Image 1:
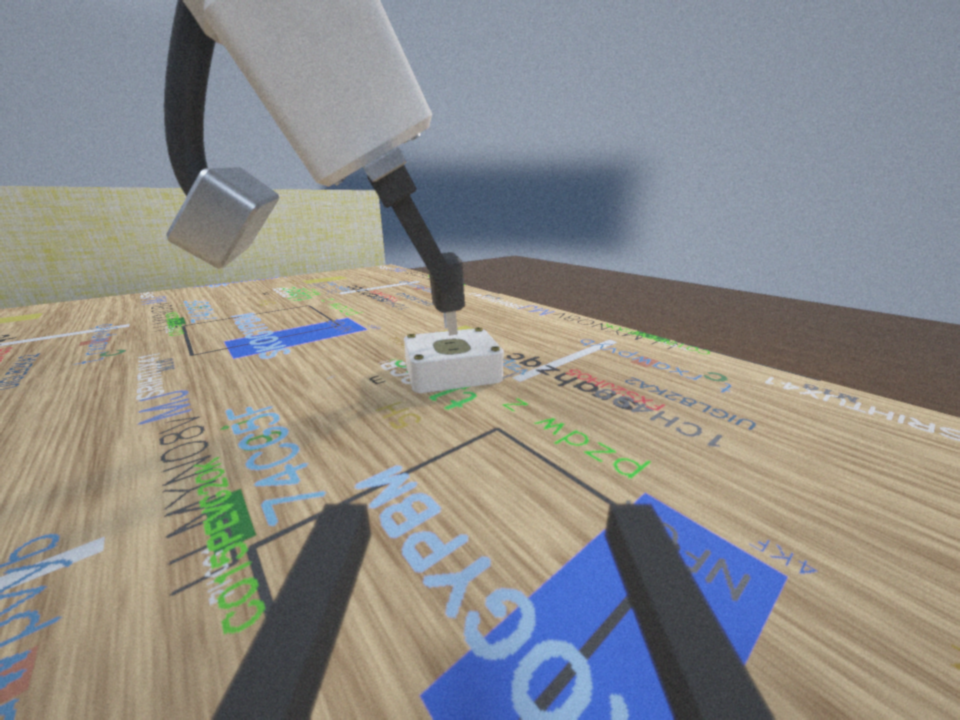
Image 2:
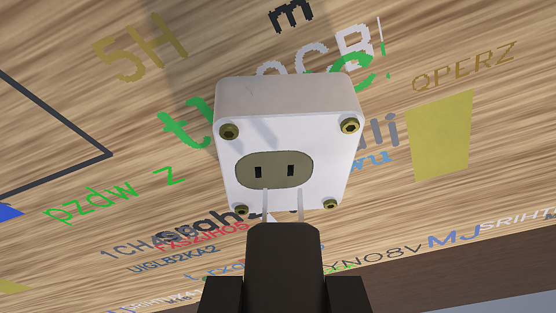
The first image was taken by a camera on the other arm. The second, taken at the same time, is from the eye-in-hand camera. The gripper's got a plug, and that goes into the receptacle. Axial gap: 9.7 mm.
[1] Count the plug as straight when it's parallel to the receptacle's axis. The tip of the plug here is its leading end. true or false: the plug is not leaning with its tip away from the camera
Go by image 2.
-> false
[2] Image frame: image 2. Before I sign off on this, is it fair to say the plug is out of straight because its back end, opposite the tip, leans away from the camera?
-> No
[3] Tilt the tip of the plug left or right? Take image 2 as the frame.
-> Left
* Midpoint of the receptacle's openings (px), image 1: (451, 346)
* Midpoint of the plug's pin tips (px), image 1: (451, 331)
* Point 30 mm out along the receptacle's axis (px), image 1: (450, 302)
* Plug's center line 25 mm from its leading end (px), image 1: (447, 295)
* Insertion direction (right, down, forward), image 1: [0.00, 0.91, 0.41]
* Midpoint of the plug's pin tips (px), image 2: (282, 192)
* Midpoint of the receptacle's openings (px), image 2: (274, 171)
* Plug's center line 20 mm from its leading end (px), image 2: (283, 241)
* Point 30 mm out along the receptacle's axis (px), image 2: (280, 243)
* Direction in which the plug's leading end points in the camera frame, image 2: [0.00, -0.72, 0.69]
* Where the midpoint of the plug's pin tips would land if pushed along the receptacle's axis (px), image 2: (280, 171)
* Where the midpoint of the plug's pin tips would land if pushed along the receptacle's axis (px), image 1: (451, 344)
